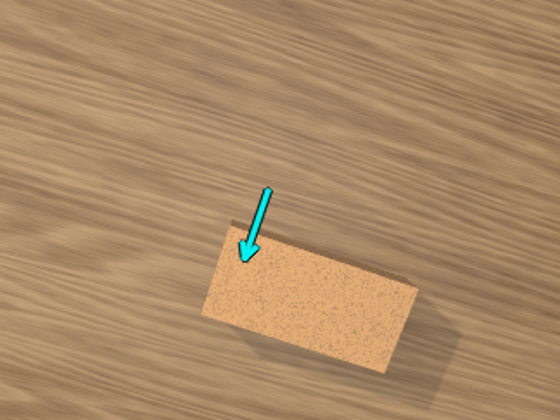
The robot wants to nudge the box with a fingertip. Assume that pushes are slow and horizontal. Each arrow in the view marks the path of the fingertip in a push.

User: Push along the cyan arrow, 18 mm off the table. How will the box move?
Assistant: It slides, and turns counterclockwise by about 20° (seen from above).
